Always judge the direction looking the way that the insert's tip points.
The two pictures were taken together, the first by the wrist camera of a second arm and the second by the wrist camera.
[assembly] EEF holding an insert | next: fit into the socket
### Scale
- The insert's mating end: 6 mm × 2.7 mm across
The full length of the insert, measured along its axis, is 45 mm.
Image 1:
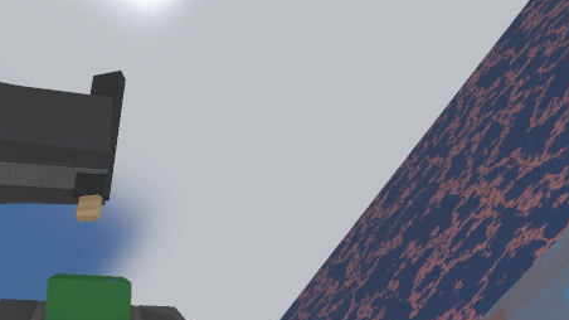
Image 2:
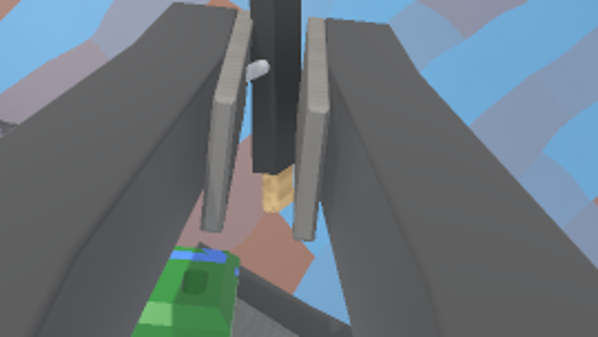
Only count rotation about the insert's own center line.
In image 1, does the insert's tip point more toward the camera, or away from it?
Toward
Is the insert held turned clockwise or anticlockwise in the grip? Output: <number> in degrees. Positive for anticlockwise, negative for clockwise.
-26
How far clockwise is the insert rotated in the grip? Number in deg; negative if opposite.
26
